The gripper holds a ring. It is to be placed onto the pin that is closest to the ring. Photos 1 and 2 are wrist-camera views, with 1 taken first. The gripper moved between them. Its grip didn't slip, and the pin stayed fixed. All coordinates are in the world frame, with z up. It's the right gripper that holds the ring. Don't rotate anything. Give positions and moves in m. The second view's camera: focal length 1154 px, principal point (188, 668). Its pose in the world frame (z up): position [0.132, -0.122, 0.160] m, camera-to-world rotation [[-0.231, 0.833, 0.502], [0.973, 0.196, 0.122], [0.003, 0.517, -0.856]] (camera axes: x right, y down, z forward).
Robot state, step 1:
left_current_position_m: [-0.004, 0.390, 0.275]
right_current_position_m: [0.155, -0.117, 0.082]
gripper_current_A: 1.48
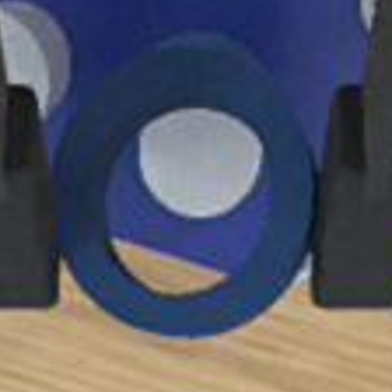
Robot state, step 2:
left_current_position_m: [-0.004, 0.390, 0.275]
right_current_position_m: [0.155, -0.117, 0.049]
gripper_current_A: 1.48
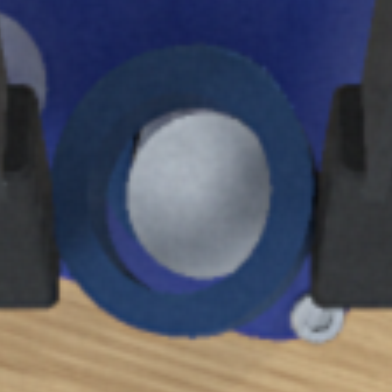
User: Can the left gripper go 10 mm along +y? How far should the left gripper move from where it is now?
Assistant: [0.000, 0.010, 0.000]
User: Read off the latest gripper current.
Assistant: 1.48 A
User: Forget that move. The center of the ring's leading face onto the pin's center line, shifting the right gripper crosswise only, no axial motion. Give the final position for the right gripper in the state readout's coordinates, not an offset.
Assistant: [0.155, -0.116, 0.049]
